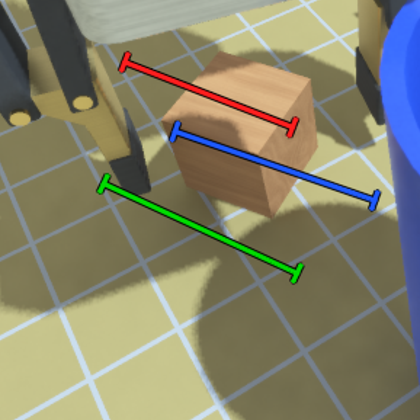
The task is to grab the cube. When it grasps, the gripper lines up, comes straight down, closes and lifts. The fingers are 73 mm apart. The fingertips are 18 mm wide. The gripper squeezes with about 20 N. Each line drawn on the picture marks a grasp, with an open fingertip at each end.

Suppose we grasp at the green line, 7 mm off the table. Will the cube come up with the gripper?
No.
